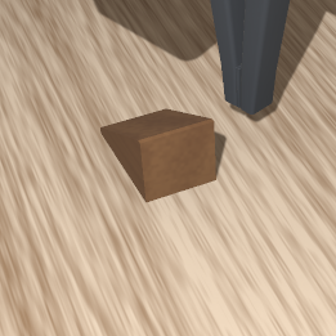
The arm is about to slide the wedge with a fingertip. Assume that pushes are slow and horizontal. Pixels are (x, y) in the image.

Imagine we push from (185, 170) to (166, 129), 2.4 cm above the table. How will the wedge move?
It slides along with almost no turn.

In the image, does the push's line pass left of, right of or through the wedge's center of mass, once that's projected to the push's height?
Through it

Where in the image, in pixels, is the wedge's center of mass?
(161, 145)

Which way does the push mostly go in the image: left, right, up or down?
up
